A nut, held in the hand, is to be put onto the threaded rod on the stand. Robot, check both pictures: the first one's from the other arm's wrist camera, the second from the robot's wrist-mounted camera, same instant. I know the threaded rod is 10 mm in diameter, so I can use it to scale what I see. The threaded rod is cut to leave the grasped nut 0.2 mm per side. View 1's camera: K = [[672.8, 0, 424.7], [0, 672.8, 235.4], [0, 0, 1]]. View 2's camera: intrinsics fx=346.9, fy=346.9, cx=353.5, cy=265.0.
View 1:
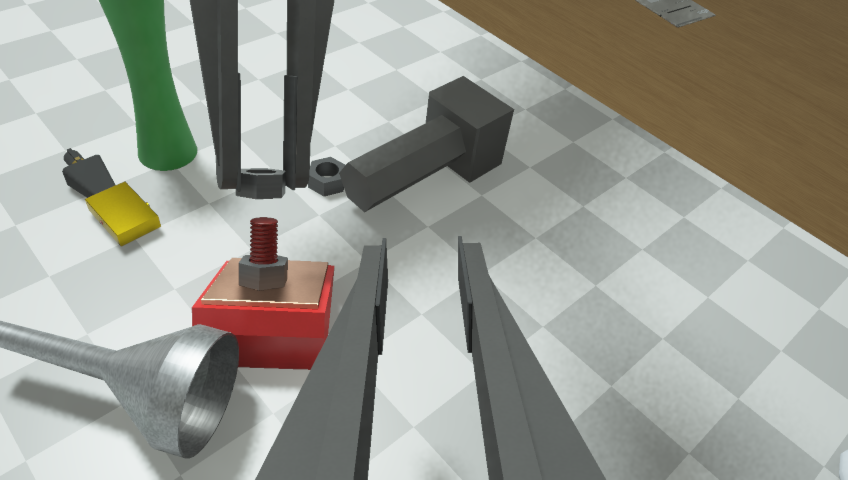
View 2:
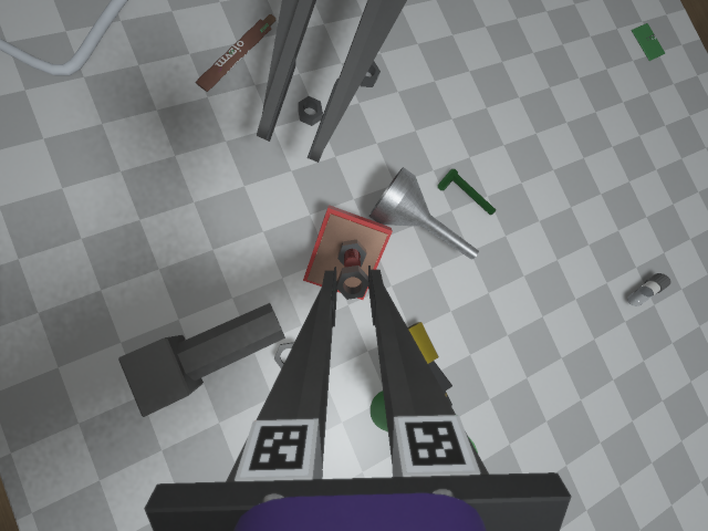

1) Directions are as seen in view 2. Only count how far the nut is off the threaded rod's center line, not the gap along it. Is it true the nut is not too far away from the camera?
No
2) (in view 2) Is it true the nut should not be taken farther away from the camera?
Yes
